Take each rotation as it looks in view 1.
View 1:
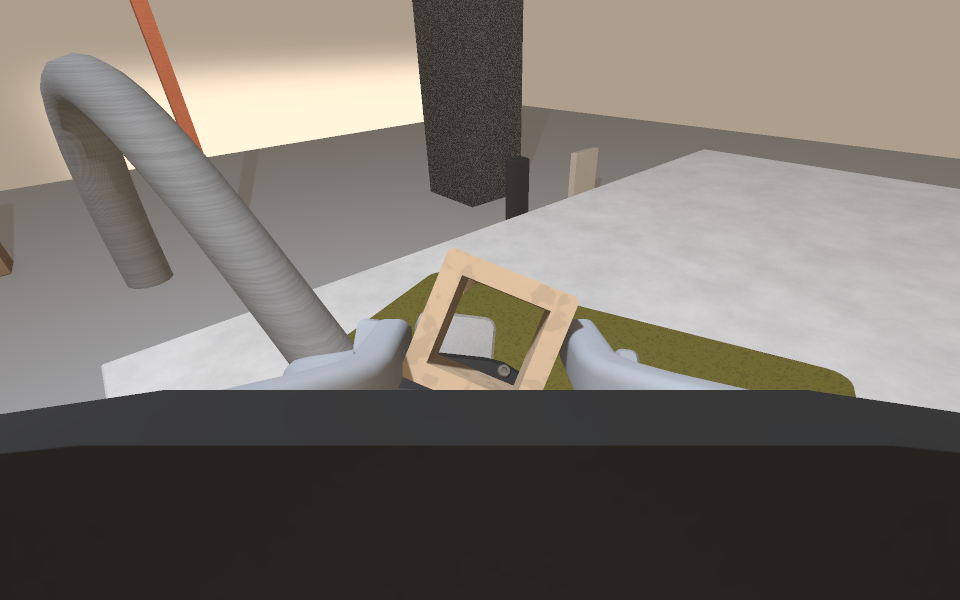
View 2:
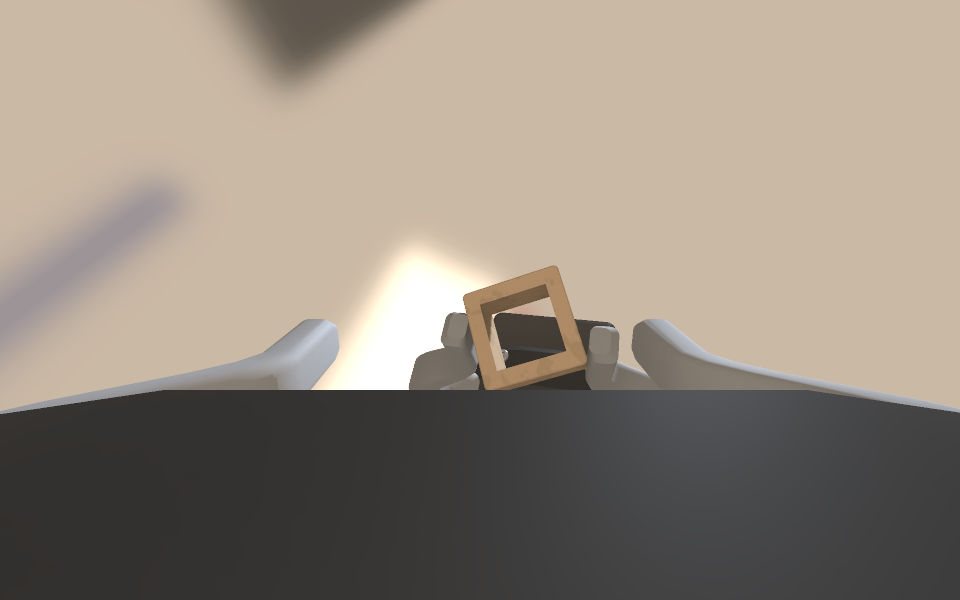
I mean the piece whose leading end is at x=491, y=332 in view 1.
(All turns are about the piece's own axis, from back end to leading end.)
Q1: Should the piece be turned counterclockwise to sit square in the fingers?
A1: Yes
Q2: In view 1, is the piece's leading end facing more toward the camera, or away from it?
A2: Away
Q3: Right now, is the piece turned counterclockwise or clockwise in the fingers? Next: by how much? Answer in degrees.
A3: 22° clockwise
